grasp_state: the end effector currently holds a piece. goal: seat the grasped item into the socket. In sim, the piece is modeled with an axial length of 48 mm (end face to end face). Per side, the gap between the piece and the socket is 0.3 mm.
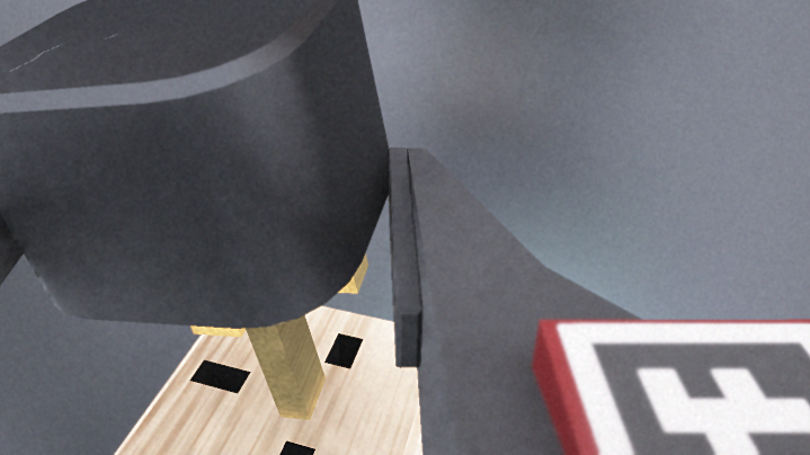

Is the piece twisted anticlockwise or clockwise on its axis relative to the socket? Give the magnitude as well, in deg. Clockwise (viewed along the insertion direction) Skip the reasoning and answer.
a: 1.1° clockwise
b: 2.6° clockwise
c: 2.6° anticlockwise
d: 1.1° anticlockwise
c

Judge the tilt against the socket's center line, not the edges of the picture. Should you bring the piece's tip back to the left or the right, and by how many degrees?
The left, 10.4°

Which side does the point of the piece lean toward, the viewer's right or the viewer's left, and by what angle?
The viewer's right, 10.4°

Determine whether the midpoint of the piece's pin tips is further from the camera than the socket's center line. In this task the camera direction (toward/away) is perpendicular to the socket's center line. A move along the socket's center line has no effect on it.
No

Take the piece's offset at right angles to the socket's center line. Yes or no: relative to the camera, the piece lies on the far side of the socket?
No

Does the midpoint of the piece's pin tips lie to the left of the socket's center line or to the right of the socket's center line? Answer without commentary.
Right

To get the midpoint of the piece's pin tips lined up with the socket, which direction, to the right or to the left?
Left

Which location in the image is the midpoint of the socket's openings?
(263, 387)

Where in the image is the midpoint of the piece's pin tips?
(269, 330)

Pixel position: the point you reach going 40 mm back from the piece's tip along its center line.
(177, 83)

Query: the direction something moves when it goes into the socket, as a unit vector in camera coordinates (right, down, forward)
[0.02, 0.87, 0.49]

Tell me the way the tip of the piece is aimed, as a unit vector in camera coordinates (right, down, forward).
[0.20, 0.85, 0.49]

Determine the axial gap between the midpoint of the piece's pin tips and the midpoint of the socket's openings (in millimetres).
13 mm

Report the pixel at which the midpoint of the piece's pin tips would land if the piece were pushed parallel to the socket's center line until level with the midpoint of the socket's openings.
(276, 391)
